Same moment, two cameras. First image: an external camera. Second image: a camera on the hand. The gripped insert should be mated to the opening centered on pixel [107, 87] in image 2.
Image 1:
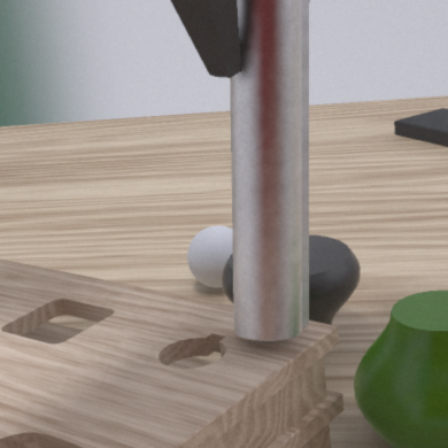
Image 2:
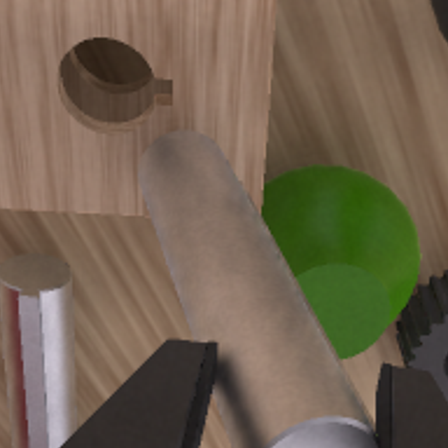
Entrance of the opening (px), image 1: (192, 352)
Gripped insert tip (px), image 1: (267, 332)
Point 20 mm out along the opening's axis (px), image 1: (181, 267)
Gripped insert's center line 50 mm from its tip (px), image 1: (265, 98)
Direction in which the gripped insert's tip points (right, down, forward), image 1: [0.02, 0.98, 0.22]
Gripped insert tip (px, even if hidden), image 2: (183, 173)
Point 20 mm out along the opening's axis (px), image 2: (97, 142)
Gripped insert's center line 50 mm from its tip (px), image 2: (259, 343)
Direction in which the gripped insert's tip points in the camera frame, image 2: [-0.32, -0.62, 0.72]
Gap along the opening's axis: 2.1 mm
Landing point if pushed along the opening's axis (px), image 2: (183, 167)
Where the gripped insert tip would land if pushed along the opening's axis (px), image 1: (268, 341)
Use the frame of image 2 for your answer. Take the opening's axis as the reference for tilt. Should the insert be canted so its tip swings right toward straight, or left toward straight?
Right
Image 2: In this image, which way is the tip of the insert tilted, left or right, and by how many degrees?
Left, 11 degrees
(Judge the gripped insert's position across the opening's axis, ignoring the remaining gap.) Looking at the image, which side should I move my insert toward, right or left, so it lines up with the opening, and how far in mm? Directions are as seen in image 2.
Left, 12.7 mm
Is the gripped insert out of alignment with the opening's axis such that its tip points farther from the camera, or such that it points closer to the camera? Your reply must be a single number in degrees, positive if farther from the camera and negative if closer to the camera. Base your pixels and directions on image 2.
3
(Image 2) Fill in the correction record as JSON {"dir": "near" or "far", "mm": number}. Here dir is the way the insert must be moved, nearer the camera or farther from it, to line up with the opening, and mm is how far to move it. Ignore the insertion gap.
{"dir": "near", "mm": 11.0}
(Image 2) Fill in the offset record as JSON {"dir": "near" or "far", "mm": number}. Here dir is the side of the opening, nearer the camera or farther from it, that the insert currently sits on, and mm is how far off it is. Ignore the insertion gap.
{"dir": "far", "mm": 11.0}
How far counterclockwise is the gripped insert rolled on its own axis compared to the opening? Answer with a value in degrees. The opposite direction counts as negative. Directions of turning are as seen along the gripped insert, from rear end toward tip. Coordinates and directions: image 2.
-19
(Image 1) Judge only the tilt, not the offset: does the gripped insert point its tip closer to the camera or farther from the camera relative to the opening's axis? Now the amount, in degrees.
Closer, 10°
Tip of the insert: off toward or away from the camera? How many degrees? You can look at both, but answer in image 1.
Toward, 10°
